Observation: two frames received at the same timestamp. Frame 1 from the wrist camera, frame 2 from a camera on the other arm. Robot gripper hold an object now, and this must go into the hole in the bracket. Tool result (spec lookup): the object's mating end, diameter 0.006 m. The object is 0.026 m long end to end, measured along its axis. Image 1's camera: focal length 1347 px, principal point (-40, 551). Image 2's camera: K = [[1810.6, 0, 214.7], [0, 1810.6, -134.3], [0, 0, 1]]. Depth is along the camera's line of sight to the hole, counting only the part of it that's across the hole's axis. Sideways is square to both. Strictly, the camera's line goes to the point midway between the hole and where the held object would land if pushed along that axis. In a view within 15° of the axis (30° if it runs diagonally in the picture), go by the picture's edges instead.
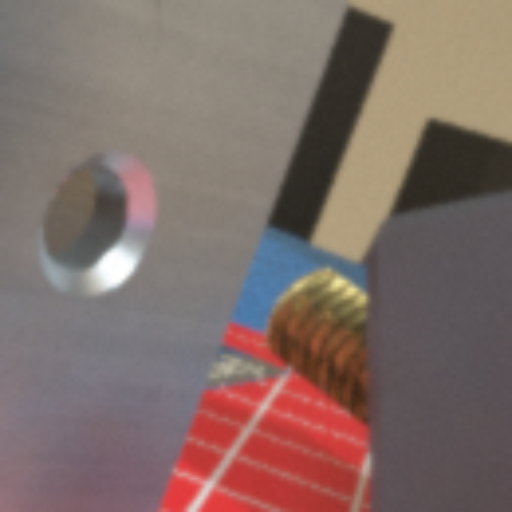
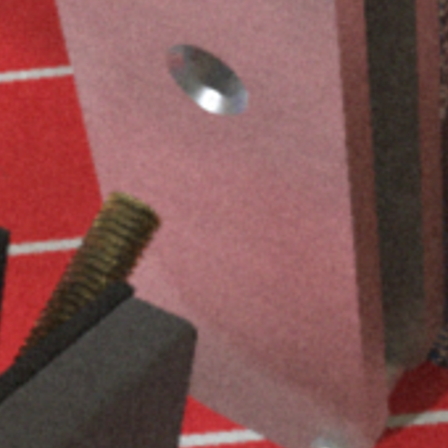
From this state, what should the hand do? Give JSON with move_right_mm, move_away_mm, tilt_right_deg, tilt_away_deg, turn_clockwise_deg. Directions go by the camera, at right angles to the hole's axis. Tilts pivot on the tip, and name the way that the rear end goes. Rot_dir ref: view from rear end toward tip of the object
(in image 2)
{"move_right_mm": -2.0, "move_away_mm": 1.2, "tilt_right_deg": -7, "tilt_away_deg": -7, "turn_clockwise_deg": 0}
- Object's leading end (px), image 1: (301, 312)
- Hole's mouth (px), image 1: (98, 225)
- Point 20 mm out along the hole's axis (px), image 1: (321, 332)
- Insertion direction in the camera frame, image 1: [-0.55, -0.47, 0.69]
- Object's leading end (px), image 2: (136, 207)
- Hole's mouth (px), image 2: (206, 79)
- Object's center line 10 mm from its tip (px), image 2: (83, 299)
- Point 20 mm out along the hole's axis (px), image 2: (94, 227)
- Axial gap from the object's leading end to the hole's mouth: 16.3 mm
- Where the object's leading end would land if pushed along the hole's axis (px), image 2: (226, 87)
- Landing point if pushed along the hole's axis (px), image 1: (124, 228)
